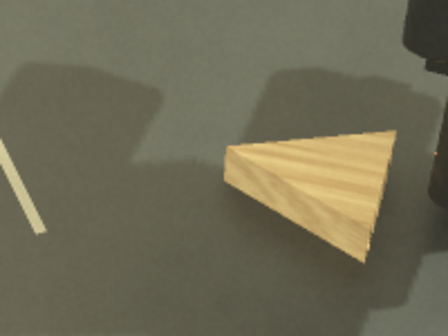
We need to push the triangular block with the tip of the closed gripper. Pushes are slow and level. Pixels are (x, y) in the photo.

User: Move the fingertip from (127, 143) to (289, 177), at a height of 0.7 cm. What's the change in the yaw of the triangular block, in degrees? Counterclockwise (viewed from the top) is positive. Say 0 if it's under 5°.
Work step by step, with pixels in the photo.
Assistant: In the photo, it goes mostly right.
The center of mass is at (328, 185).
The push's line passes through the center of mass.
Pushing right, through the center of mass, slides it with almost no turn.
Answer: 0
